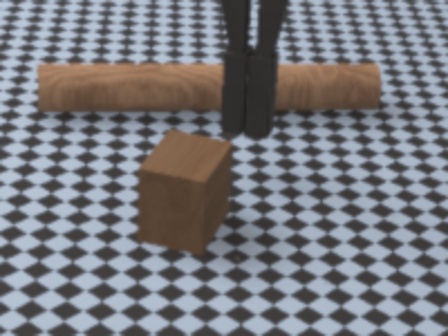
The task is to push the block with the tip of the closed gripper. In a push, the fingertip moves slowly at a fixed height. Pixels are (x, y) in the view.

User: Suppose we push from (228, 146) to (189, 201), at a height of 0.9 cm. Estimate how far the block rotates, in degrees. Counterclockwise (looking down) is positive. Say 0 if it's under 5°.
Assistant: 0
